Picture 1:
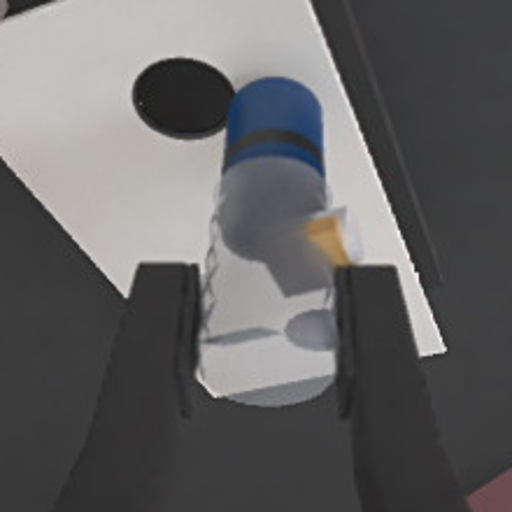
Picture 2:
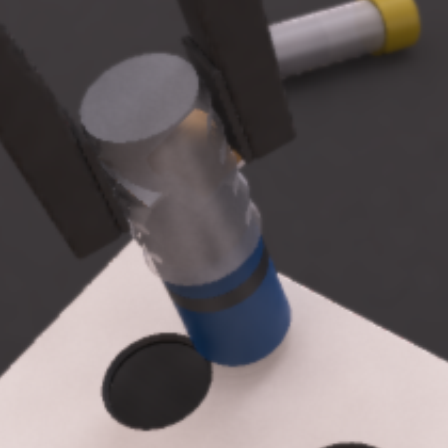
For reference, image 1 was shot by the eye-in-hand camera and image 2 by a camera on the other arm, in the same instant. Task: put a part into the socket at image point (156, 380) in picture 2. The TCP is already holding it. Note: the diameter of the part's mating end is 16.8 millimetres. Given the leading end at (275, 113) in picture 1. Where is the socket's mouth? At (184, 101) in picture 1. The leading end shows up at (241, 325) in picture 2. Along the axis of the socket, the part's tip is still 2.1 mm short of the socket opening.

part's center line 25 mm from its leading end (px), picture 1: (272, 213)
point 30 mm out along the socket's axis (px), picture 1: (166, 225)
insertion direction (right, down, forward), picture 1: [-0.01, -0.72, 0.70]
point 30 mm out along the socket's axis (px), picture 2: (99, 266)
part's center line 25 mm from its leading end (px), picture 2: (197, 225)
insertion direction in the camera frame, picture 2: [0.29, 0.69, 0.67]
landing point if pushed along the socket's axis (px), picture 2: (245, 333)
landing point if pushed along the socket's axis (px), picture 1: (275, 106)

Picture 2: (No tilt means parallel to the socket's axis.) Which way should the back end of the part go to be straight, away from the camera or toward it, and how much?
Toward the camera, 2 degrees.

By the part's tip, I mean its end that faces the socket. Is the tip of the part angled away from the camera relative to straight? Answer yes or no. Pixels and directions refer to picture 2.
no

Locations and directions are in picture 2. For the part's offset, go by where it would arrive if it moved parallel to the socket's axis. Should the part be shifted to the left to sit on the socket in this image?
Yes

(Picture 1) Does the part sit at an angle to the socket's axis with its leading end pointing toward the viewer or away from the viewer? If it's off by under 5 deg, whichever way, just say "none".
none

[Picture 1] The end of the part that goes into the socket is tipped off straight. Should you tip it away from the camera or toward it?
toward
